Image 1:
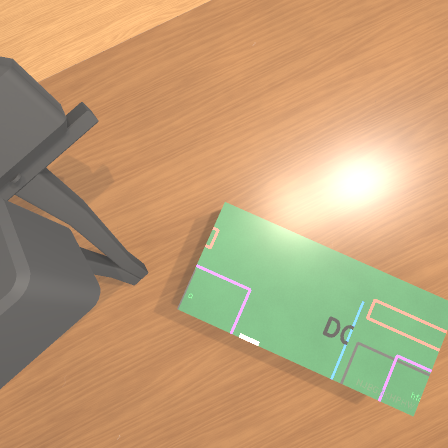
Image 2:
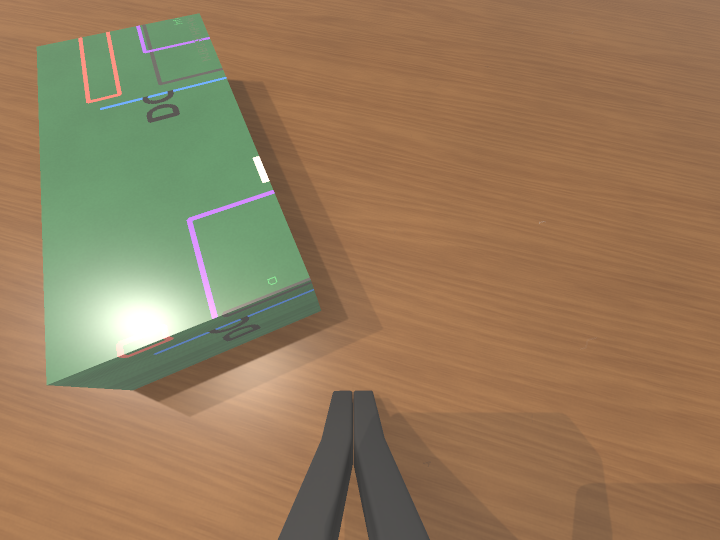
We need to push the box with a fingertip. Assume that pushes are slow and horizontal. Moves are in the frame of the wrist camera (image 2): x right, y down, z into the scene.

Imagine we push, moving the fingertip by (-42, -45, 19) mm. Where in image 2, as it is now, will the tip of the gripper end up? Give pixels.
(253, 273)

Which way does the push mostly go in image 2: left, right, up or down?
up

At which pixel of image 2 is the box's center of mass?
(171, 171)

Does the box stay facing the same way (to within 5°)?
Yes

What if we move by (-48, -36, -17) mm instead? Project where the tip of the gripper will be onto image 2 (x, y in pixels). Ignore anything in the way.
(187, 305)

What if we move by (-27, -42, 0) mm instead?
(274, 283)

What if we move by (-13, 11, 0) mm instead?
(316, 435)

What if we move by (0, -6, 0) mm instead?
(353, 386)

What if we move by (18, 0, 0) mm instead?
(405, 404)
